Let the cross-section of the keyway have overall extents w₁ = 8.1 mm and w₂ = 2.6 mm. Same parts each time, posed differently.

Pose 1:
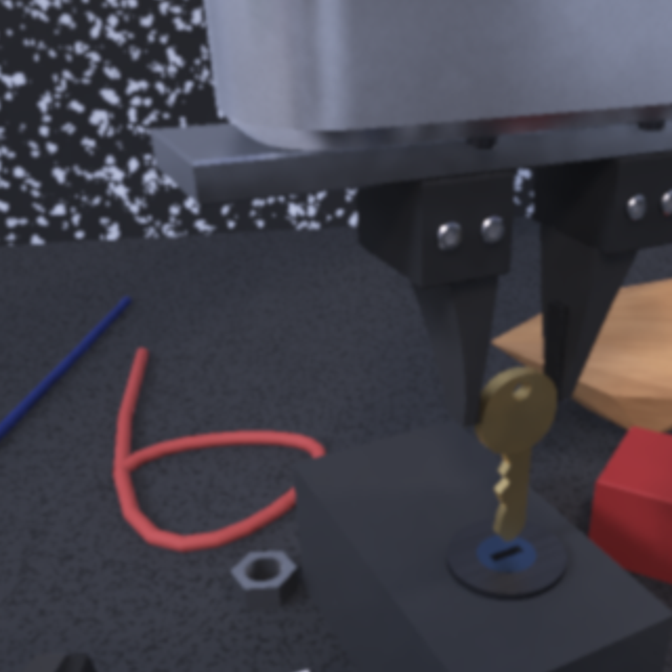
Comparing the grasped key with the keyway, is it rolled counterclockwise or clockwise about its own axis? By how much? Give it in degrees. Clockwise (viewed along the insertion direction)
0°
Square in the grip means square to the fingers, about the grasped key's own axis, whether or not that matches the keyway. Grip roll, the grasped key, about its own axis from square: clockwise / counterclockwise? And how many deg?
0°
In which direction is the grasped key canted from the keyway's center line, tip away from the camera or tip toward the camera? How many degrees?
0°
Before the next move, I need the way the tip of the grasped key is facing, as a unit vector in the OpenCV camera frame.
[-0.03, 0.85, 0.52]

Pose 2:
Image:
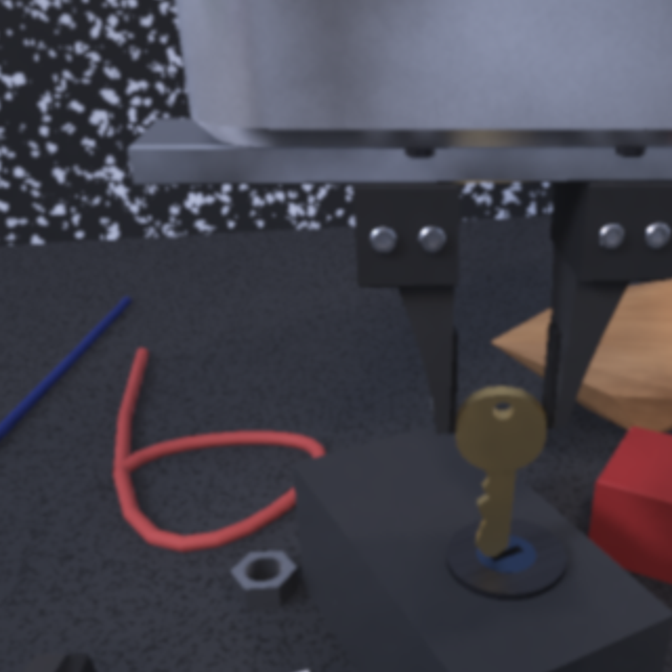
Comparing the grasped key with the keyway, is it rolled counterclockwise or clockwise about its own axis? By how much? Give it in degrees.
Clockwise, 30°
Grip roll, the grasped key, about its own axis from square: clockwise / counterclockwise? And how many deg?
Clockwise, 7°
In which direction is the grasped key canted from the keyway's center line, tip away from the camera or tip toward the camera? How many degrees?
Away, 2°
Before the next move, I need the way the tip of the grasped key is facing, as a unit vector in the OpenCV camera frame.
[-0.05, 0.83, 0.55]

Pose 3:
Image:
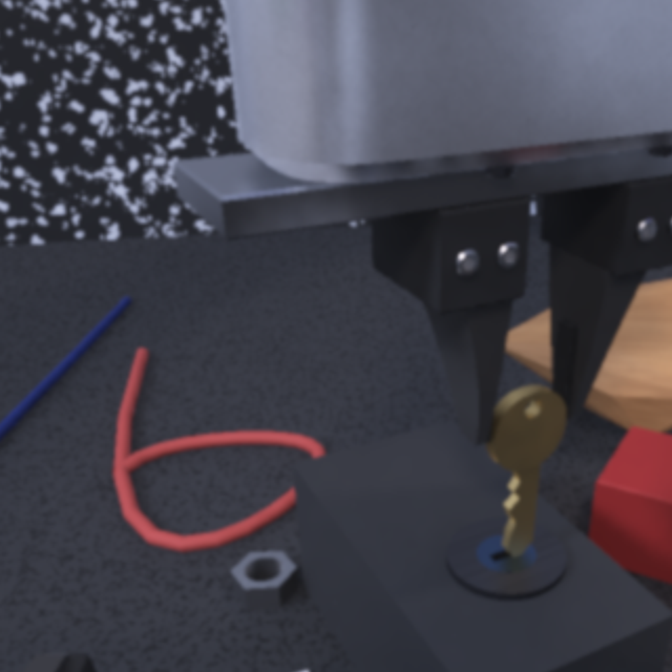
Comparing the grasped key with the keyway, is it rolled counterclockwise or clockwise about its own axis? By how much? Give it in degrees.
Counterclockwise, 1°
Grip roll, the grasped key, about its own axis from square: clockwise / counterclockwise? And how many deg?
0°
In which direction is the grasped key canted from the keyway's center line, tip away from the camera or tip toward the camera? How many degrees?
Toward, 1°
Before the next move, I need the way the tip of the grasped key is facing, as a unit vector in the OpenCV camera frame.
[-0.04, 0.86, 0.51]

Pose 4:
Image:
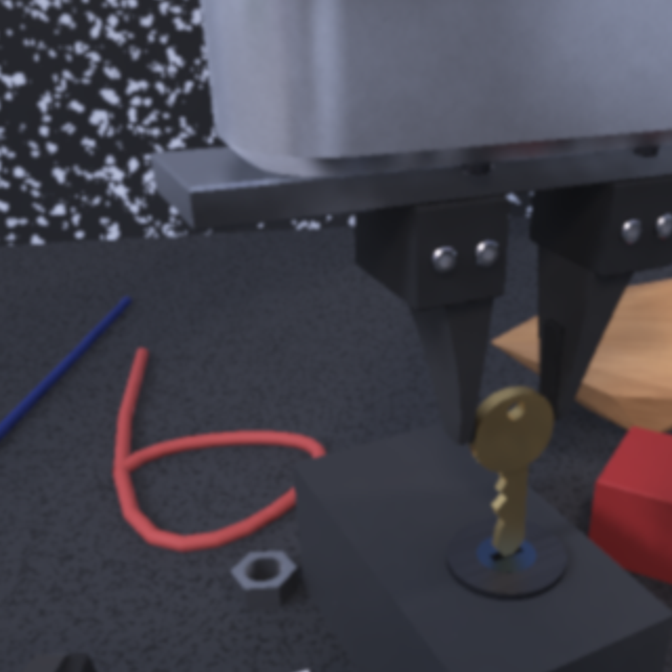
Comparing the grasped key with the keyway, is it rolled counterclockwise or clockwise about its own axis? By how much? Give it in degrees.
Clockwise, 4°
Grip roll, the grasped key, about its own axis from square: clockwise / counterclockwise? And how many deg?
Clockwise, 3°
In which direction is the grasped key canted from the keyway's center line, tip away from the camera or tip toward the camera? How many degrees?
Away, 2°
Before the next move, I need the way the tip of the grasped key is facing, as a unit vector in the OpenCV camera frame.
[0.00, 0.84, 0.54]

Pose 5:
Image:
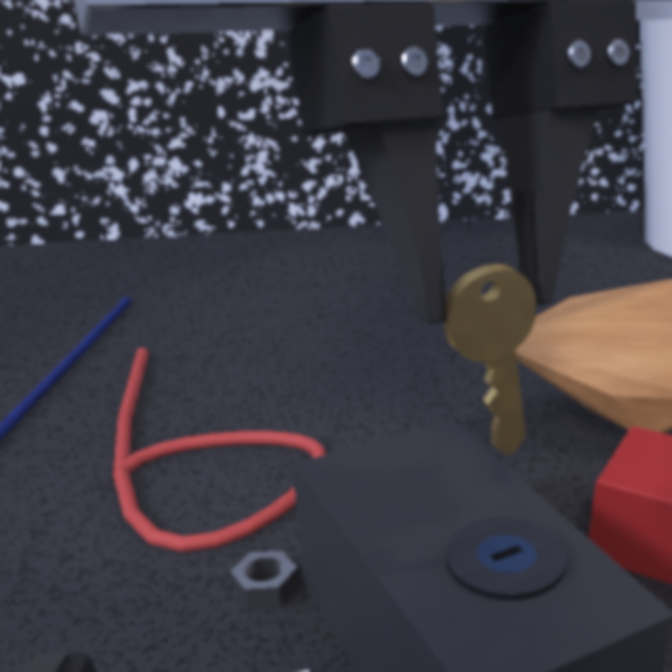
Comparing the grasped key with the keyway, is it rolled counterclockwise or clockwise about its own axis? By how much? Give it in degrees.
Clockwise, 5°
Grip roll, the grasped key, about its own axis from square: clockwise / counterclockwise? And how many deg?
0°
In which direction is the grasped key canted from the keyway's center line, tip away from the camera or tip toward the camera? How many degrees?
Away, 6°
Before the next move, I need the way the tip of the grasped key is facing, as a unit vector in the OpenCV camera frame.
[0.14, 0.80, 0.59]

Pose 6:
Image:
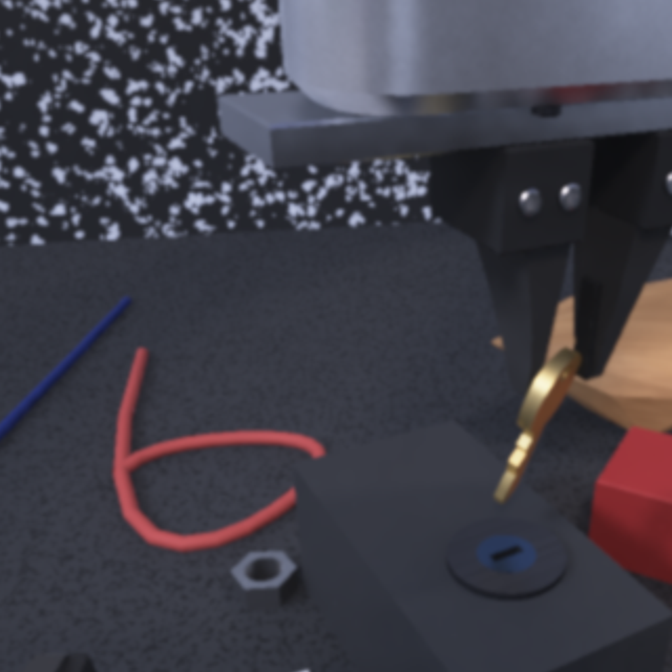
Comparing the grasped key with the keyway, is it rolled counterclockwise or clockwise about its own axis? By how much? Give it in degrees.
Counterclockwise, 29°
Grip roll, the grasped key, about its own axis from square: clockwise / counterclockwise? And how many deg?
Counterclockwise, 28°
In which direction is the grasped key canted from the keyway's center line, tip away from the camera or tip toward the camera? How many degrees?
Away, 8°
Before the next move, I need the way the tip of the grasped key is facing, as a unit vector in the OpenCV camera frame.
[-0.28, 0.72, 0.63]

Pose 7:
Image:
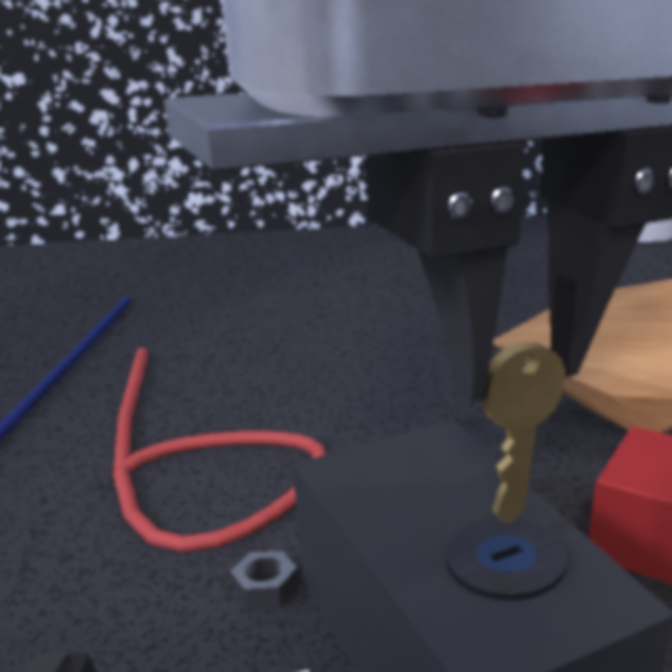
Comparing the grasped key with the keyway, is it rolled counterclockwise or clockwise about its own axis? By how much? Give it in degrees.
Clockwise, 3°
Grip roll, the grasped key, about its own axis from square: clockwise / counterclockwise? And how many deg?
Clockwise, 3°
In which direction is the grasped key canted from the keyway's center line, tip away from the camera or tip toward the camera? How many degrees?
Toward, 4°
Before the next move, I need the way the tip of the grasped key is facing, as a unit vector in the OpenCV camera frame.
[-0.09, 0.88, 0.46]
